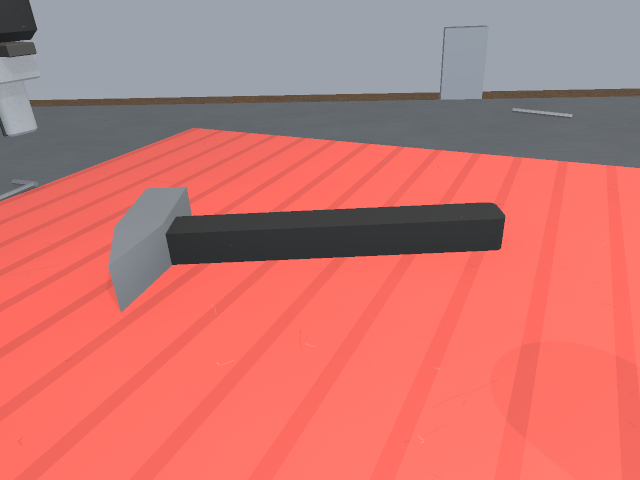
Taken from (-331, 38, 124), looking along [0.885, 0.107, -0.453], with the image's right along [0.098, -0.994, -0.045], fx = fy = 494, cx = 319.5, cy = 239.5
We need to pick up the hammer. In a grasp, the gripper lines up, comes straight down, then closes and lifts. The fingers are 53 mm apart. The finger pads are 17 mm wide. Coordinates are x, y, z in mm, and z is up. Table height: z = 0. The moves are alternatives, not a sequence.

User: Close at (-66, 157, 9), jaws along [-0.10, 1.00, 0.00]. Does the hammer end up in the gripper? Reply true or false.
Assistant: true

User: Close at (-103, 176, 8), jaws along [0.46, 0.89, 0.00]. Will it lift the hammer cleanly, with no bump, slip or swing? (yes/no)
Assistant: no

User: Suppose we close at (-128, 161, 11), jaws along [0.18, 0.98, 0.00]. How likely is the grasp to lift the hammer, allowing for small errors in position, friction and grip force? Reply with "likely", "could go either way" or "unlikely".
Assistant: likely

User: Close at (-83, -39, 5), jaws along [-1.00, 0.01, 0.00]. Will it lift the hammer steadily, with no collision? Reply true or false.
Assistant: false

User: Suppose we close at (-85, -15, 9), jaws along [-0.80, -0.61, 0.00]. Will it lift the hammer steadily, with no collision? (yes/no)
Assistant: no

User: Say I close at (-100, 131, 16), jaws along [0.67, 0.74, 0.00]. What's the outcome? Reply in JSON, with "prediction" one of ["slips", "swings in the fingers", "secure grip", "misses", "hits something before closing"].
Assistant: {"prediction": "hits something before closing"}

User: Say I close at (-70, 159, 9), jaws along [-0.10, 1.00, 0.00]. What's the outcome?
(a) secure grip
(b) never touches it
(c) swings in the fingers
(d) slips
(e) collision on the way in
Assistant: a
